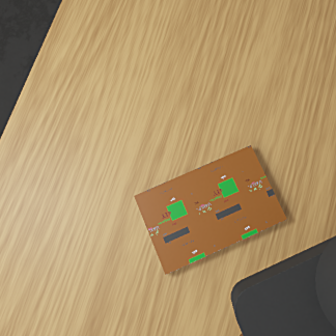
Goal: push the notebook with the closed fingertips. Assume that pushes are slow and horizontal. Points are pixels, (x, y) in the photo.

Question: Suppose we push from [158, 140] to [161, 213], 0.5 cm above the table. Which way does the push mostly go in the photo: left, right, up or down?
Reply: down

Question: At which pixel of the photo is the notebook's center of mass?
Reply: [209, 208]

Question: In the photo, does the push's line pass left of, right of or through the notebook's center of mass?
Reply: Left of it

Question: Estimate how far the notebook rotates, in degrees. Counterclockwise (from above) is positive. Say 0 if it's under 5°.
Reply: 22
